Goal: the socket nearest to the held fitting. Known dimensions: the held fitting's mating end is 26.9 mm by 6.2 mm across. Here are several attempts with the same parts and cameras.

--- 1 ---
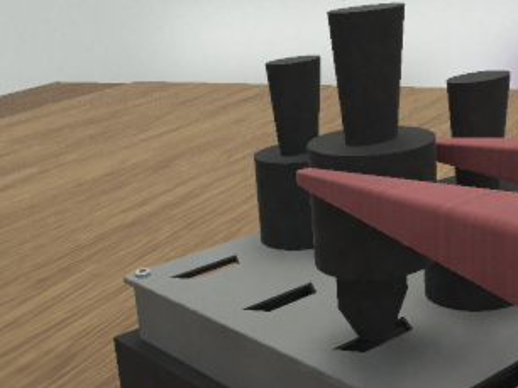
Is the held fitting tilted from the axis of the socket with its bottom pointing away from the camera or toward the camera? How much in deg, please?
0°

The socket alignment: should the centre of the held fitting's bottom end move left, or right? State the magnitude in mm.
0.0 mm
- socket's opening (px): (379, 336)

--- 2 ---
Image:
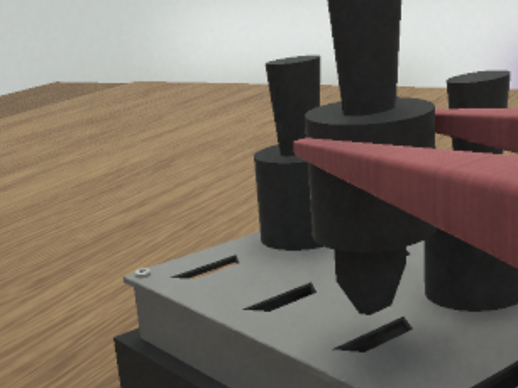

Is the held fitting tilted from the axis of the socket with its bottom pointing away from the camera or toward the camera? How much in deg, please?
0°

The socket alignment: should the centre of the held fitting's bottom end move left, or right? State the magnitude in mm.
right, 0.1 mm
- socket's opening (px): (379, 336)

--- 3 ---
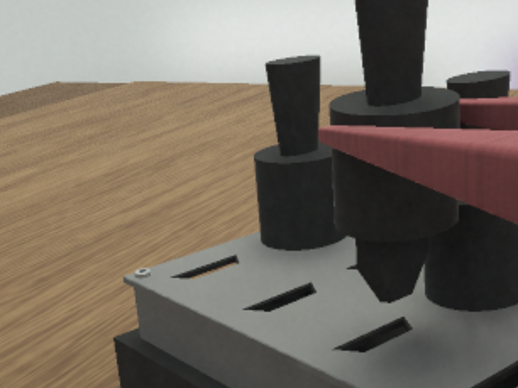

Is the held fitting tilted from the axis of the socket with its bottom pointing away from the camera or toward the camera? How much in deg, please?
away, 2°

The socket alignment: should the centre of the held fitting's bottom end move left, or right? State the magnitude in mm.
left, 6.2 mm
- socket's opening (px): (379, 336)

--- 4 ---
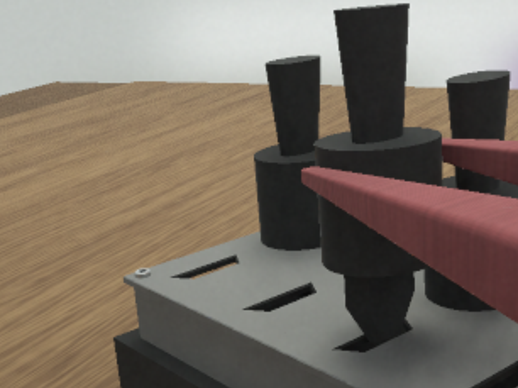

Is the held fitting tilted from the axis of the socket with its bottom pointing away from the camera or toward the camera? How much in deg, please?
toward, 3°

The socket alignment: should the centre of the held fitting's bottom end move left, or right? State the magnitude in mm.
left, 2.3 mm
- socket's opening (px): (379, 336)

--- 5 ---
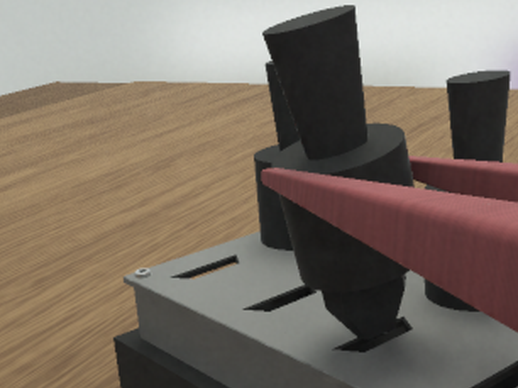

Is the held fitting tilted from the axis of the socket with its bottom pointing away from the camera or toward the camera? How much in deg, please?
away, 7°

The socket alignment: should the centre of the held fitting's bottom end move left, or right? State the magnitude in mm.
right, 0.1 mm
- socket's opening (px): (379, 336)

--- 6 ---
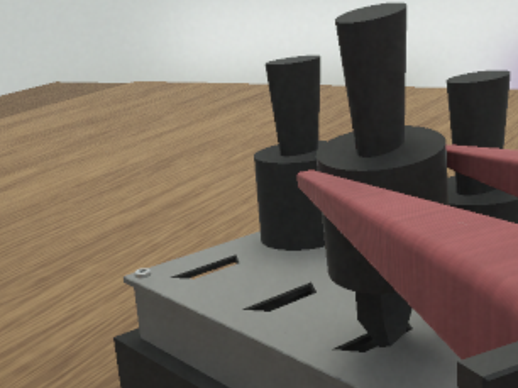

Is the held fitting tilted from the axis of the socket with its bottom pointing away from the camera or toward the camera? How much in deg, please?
away, 5°

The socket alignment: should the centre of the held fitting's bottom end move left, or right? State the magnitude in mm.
left, 4.4 mm
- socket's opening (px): (379, 336)

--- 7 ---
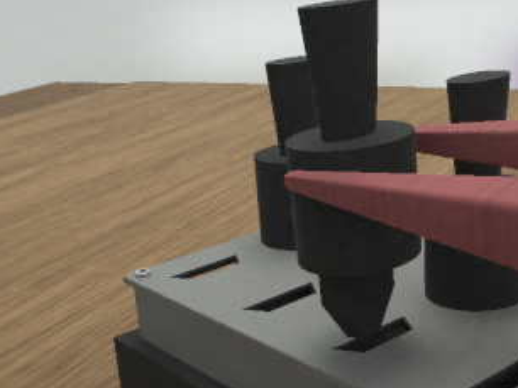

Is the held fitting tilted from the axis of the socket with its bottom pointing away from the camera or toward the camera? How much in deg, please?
0°

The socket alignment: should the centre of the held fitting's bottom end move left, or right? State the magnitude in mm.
right, 3.8 mm
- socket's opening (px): (379, 336)

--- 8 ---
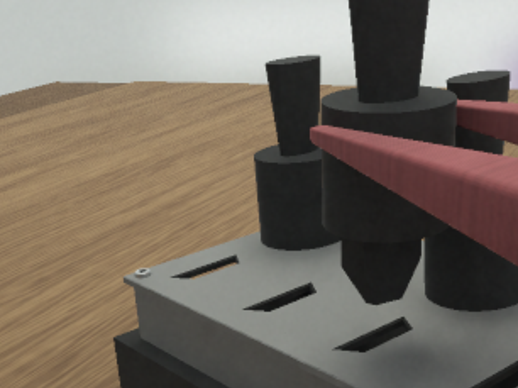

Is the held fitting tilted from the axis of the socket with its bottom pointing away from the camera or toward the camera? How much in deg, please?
away, 2°

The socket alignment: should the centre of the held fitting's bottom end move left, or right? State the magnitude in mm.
left, 2.6 mm
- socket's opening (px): (379, 336)
